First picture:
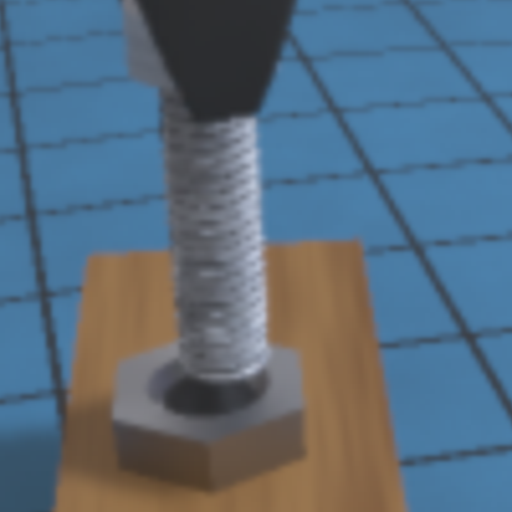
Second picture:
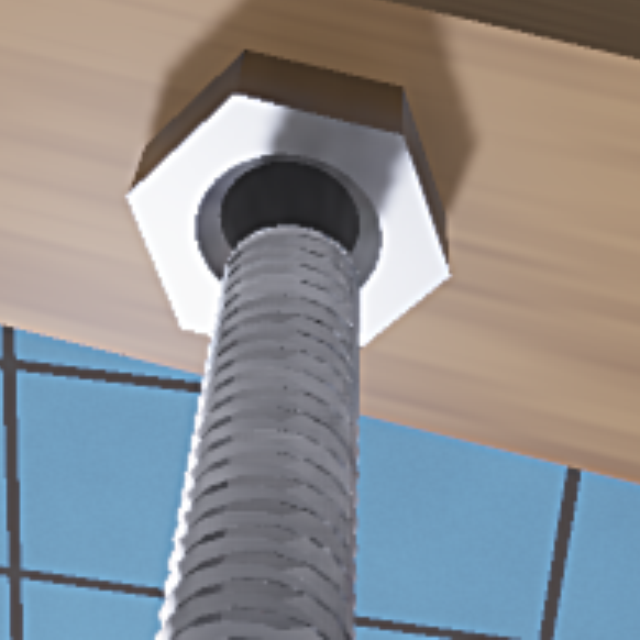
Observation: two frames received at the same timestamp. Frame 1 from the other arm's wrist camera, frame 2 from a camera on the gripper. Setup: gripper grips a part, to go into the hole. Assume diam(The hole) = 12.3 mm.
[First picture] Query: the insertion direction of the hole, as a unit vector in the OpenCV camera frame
[0.00, 0.75, 0.66]
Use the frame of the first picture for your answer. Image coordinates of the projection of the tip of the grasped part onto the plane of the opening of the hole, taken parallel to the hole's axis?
(225, 378)
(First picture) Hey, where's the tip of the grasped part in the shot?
(223, 360)
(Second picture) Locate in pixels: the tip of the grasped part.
(291, 280)
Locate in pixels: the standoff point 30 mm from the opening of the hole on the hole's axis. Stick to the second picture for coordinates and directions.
(247, 524)
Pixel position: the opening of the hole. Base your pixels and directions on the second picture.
(287, 235)
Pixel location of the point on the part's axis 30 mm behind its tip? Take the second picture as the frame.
(261, 593)
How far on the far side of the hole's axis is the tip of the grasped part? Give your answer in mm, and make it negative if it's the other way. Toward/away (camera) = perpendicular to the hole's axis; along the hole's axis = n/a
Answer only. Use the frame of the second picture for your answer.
2.3
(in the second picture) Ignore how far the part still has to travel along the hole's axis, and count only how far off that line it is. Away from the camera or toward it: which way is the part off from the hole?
away
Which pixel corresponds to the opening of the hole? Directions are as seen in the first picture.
(208, 383)
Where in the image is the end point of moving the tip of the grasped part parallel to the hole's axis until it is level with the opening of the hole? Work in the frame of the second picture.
(294, 259)
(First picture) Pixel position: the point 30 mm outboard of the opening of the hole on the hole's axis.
(193, 176)
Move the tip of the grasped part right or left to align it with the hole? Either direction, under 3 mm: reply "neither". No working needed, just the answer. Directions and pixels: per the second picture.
neither
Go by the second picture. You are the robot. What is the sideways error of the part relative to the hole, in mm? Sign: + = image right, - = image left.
+0.9 mm
